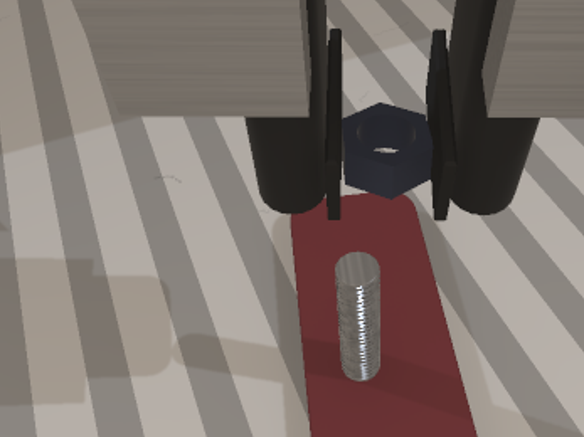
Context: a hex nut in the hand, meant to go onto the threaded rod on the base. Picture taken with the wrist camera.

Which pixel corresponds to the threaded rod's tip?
[357, 267]
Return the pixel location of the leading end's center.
[384, 166]
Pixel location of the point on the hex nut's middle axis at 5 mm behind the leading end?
[385, 142]
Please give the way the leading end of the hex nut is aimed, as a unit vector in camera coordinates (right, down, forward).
[-0.01, 0.75, 0.66]
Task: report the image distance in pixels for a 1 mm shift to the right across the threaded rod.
5.7
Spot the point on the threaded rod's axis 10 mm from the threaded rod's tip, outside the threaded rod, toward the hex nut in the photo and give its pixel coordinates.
[356, 229]
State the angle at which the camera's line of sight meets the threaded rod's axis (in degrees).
39
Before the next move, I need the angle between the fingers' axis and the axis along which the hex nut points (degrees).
14
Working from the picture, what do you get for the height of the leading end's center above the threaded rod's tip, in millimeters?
24.3
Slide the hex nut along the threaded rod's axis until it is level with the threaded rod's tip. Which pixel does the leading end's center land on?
[384, 267]
